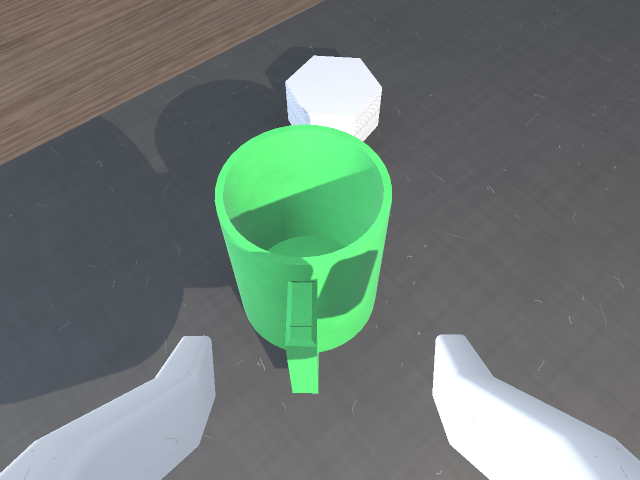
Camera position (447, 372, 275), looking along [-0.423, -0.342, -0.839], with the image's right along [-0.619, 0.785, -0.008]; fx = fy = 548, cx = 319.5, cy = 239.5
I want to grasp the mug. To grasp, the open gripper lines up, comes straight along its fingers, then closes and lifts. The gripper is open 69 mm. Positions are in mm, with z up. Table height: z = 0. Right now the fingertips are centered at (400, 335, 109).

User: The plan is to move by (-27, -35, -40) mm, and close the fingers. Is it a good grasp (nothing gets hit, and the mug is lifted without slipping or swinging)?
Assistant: Yes
